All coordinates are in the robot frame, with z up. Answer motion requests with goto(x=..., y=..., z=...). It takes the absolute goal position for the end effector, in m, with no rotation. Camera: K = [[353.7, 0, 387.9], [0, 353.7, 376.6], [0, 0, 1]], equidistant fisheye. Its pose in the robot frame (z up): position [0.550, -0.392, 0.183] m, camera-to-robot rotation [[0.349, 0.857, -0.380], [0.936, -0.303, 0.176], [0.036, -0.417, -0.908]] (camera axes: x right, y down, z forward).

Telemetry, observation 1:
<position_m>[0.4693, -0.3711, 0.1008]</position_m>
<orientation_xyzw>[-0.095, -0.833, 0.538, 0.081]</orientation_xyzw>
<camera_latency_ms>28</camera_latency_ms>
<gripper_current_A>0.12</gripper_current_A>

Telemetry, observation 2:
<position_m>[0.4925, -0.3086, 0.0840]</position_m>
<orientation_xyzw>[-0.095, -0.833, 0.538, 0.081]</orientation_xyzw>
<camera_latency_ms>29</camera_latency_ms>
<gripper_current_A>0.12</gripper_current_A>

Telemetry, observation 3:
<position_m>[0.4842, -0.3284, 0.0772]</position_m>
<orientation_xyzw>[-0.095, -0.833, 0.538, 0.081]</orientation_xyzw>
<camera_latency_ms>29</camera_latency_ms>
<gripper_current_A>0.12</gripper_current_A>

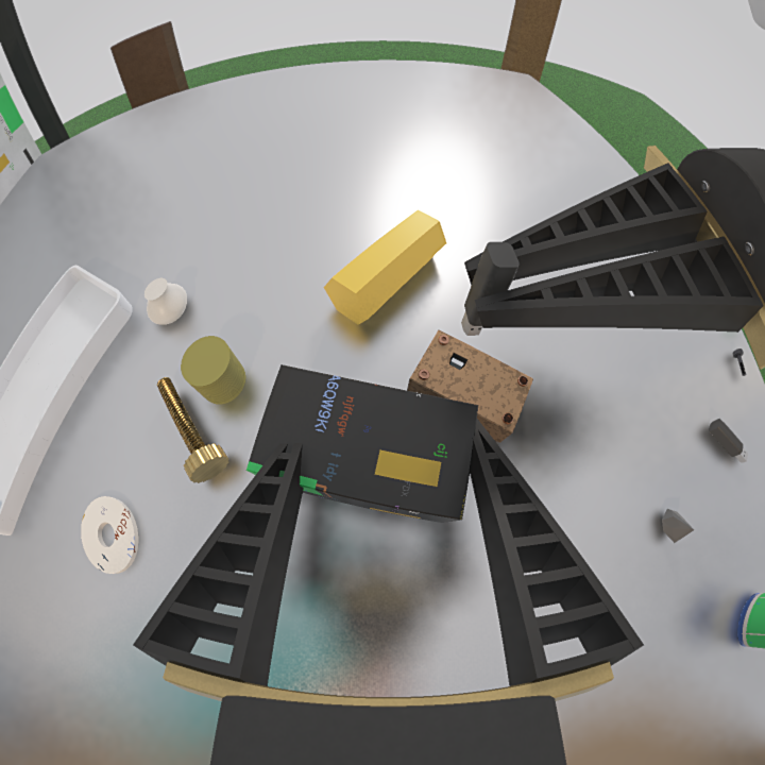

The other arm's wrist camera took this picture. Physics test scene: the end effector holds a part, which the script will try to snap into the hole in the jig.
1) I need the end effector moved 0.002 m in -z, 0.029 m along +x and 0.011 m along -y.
goto(x=0.5132, y=-0.3394, z=0.0752)
